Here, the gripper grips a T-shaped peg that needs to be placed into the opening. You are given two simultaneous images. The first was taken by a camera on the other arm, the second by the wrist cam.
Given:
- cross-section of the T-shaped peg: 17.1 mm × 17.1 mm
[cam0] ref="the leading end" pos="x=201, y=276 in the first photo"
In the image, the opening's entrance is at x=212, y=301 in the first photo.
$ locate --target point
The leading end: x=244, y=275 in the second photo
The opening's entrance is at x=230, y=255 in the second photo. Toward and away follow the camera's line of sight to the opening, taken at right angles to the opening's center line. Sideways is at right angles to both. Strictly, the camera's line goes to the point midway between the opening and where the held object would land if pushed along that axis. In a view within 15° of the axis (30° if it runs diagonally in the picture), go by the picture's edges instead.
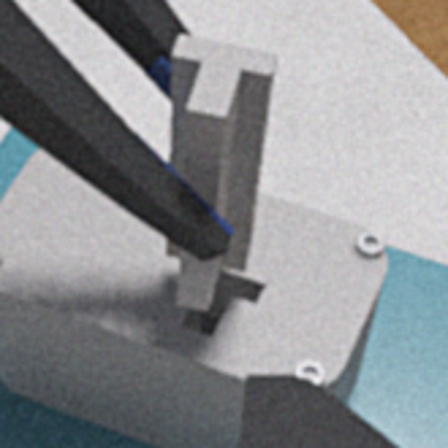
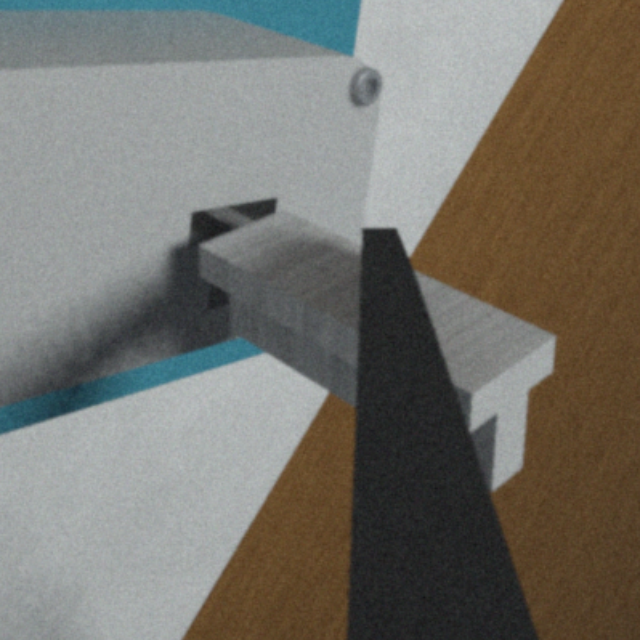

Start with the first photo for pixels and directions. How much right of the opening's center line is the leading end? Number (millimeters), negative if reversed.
-2.5
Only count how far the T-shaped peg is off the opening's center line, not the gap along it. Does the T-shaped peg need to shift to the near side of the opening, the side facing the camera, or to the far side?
near
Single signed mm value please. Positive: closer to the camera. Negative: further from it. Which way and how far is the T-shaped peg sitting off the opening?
-0.8
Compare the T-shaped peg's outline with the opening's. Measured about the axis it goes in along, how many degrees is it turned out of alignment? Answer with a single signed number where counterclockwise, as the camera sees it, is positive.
+10 degrees
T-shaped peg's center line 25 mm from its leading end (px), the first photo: x=208, y=188
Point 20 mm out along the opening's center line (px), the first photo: x=216, y=236
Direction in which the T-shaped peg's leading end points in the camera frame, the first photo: [-0.05, 0.47, 0.88]
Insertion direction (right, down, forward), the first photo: [-0.02, 0.47, 0.89]
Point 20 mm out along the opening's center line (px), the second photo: x=312, y=303
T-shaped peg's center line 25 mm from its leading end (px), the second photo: x=359, y=339
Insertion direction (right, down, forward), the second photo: [-0.68, -0.25, 0.69]
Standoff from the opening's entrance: 7.0 mm
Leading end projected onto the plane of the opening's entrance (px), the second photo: x=217, y=259
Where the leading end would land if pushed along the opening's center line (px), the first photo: x=201, y=297
